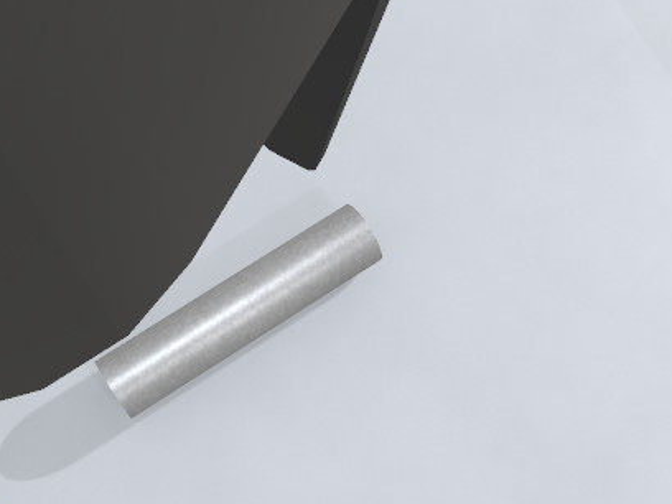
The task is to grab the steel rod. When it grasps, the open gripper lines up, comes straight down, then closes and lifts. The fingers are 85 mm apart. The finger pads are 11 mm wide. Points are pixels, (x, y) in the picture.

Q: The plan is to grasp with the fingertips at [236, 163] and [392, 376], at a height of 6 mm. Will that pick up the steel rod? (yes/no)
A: yes
